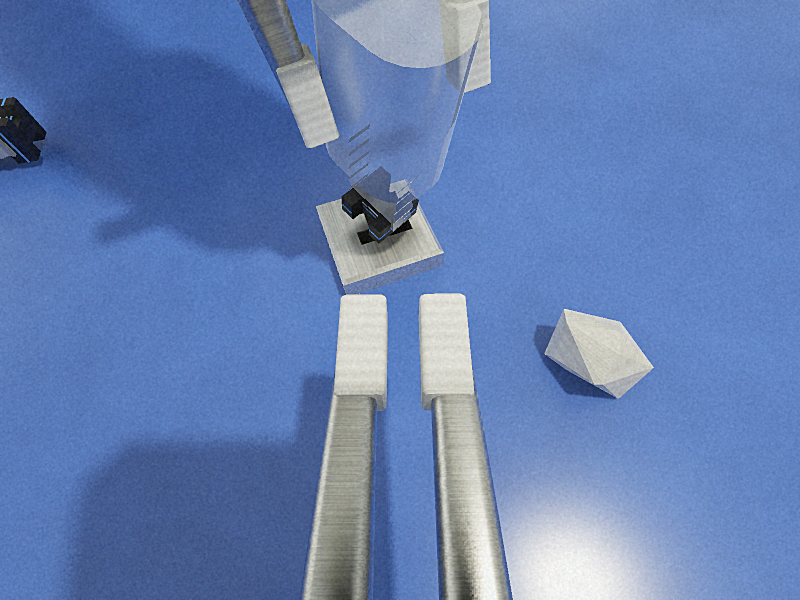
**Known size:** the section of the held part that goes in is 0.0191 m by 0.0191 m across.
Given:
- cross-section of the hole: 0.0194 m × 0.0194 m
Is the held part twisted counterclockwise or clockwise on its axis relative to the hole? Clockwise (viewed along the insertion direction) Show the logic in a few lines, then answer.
Across its leading end, its midline runs from (362, 196) to (396, 228)
Matched to the hole, that would run from (371, 192) to (387, 233)
So it's rolled about 25° counterclockwise
Answer: counterclockwise
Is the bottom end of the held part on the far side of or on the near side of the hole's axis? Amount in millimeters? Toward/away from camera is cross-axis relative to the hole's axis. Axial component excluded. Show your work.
Leading end at (379, 212), hole at (378, 217)
Gap along the axis ≈ 4.9 mm
Pushed straight in, it lands at (380, 220)
Its miss has a component of 4.0 px to the near side
Scale that way ≈ 2.07 px/mm
Offset = 4.0 / 2.07 = 1.9 mm
Answer: near side, 1.9 mm
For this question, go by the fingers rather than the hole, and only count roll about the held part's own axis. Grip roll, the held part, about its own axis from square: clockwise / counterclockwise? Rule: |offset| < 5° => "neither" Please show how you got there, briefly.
Across its leading end, its midline runs from (362, 196) to (396, 228)
Square in the fingers, that would run from (370, 192) to (387, 233)
So it's rolled about 24° counterclockwise
Answer: counterclockwise
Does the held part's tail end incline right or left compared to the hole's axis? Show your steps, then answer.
Leading end at (379, 212)
50 mm back along its center line: (387, 111)
If it were straight, that would be at (362, 90)
The difference has a component of 21.9 px right
At about 3.76 px/mm, that's 21.9 / 3.76 = 5.8 mm
Its tail end leans asin(5.8 / 50) = 7° that way, so its leading end points left
Answer: right
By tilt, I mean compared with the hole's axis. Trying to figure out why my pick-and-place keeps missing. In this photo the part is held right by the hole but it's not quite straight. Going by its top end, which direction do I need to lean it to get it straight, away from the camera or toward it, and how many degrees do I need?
Away from the camera, 10°
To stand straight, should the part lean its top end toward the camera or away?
away
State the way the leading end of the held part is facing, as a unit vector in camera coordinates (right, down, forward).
[-0.09, 0.35, 0.93]
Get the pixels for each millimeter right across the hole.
2.6
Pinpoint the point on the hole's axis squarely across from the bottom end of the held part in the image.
(377, 208)
